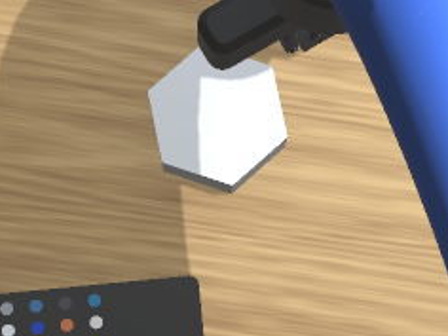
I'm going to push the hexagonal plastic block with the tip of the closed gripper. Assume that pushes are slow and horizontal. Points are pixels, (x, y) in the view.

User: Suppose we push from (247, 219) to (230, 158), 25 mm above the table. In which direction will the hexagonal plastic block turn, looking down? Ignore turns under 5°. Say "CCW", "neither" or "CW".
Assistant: neither
